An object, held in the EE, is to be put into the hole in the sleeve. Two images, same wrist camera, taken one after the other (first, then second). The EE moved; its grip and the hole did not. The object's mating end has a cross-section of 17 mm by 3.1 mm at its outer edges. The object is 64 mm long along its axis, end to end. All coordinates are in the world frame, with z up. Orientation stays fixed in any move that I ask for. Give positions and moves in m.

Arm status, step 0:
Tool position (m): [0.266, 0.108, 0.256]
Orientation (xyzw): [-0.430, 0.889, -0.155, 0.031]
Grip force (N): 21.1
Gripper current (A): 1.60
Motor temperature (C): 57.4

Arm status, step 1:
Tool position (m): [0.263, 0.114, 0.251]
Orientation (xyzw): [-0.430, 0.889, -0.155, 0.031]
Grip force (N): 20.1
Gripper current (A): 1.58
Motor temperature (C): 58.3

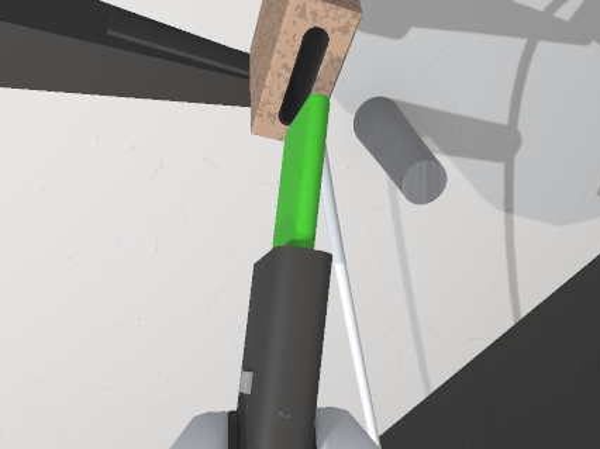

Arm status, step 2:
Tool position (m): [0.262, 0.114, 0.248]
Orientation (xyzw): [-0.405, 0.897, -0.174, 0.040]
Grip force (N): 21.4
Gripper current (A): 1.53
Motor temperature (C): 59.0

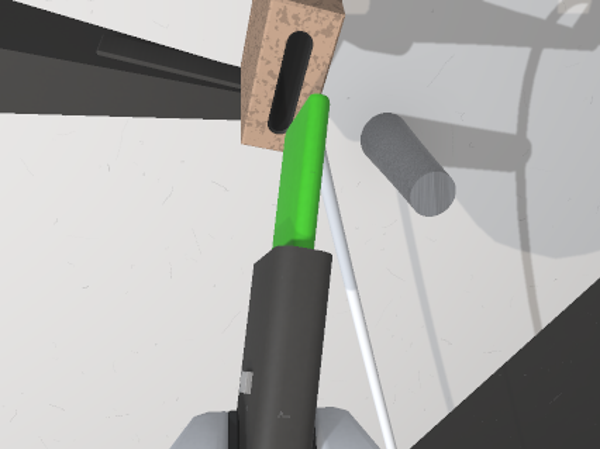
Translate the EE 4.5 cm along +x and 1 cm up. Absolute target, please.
[0.307, 0.114, 0.258]
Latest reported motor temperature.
59.0 C
